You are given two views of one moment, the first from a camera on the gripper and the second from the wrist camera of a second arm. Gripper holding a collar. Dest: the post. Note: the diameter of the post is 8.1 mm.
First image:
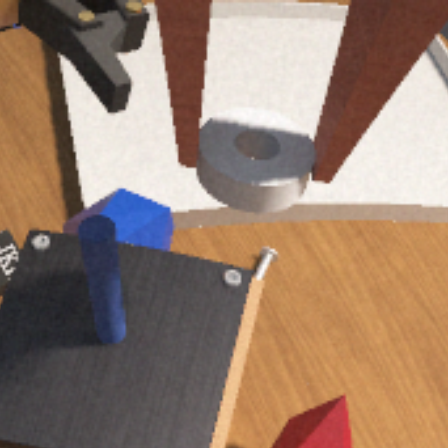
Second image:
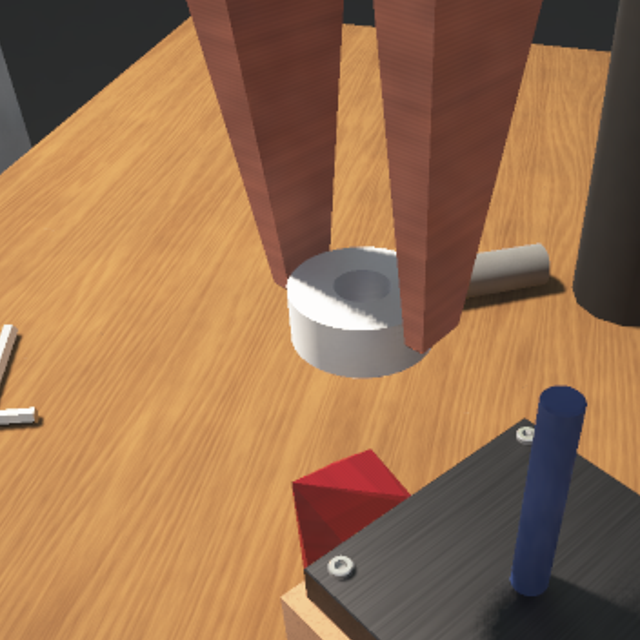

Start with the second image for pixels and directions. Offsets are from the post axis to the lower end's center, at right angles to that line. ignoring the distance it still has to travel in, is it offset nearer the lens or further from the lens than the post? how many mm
further from the lens, 5 mm

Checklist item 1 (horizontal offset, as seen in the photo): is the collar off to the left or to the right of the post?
Left

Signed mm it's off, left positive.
34 mm
